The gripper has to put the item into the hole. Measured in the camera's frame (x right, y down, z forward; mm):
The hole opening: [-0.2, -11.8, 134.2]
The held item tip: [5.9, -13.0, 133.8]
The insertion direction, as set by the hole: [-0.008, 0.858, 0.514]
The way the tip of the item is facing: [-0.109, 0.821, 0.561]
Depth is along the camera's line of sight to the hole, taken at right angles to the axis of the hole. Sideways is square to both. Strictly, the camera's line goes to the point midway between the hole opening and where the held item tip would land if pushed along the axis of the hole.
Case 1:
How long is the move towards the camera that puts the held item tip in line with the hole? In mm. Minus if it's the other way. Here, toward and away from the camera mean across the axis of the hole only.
0.4
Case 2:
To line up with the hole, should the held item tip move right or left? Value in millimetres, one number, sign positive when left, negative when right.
6.1
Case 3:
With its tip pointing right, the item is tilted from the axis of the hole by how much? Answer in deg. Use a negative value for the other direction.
-6
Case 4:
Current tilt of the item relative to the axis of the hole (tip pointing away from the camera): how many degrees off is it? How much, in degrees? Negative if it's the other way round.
3
